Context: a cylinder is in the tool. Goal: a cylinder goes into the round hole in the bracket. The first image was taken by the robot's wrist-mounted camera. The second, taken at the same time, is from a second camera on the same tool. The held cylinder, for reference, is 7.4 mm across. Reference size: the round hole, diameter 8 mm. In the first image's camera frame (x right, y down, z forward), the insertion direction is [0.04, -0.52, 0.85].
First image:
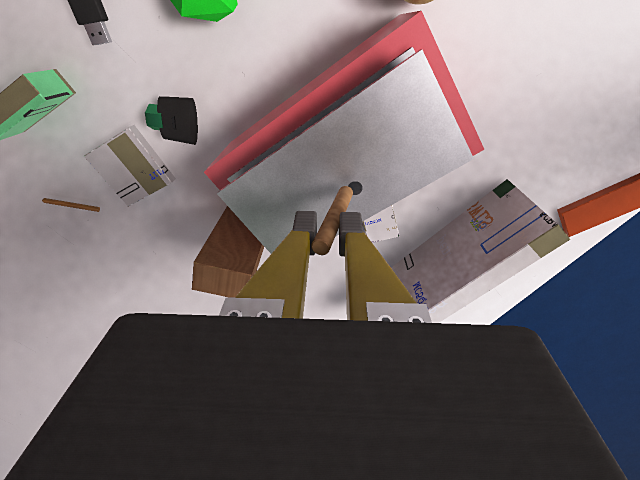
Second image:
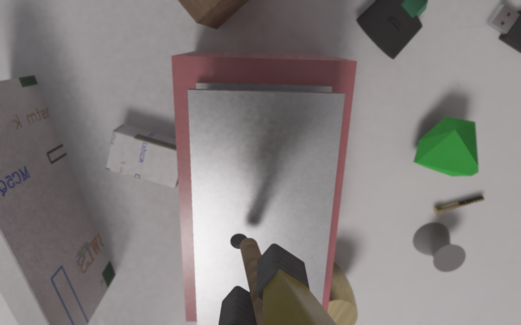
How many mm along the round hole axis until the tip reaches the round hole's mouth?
9 mm

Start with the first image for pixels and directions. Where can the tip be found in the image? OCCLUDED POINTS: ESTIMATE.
[345, 192]

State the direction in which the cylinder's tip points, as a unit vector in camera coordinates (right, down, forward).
[0.25, -0.51, 0.82]

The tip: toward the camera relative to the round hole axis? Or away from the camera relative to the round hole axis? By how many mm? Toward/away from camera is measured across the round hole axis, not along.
2 mm toward

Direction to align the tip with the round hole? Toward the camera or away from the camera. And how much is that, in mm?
2 mm away

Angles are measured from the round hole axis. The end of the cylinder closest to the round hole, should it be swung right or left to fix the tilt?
It should be swung left.

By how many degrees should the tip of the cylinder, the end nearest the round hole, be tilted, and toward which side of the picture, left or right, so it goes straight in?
12° to the left

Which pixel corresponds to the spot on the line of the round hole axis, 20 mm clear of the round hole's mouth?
[357, 204]

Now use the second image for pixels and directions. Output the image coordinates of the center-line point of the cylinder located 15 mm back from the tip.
[253, 262]

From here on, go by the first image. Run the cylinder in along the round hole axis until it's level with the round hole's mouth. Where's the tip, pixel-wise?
[345, 185]

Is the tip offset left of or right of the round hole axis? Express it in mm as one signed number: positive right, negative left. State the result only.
-5

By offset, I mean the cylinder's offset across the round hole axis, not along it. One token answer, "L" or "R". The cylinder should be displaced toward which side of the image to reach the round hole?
R

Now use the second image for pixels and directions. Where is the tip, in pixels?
[248, 245]

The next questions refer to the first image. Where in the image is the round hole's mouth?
[355, 188]

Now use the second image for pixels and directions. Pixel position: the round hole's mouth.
[239, 241]

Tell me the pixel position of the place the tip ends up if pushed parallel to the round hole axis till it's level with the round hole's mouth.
[248, 234]

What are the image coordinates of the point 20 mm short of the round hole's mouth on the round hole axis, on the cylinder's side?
[237, 270]

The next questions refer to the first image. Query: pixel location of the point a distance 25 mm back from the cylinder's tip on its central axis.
[335, 214]

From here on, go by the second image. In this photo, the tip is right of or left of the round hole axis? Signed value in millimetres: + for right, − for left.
4

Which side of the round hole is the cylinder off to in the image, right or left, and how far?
Right, 4 mm

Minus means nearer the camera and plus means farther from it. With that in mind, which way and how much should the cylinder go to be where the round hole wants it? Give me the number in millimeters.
+3 mm
